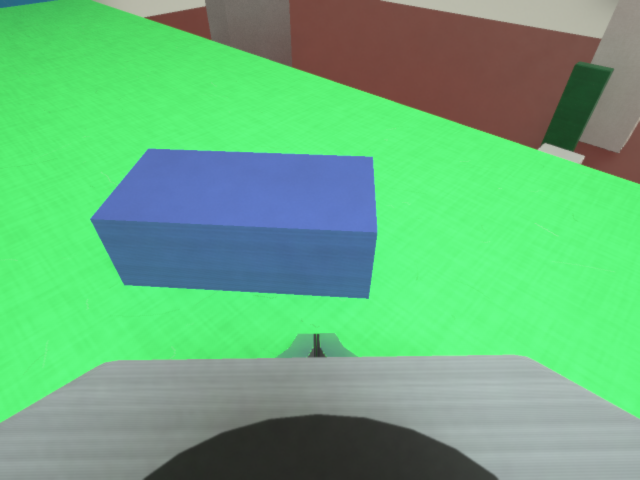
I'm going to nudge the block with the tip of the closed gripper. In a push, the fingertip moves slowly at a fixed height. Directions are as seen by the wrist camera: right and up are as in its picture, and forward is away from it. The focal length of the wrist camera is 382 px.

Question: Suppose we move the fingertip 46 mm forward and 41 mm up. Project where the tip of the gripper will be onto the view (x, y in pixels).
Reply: [317, 247]

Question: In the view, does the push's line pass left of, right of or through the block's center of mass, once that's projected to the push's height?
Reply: Right of it

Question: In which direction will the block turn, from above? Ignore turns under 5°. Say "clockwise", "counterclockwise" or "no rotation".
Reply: counterclockwise
